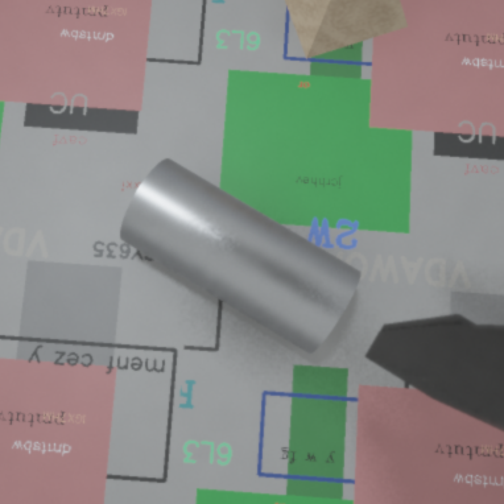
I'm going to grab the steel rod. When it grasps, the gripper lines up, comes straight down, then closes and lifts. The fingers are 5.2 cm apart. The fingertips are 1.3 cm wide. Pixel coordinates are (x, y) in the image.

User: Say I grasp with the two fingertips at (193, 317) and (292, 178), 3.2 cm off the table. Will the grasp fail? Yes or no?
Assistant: Yes
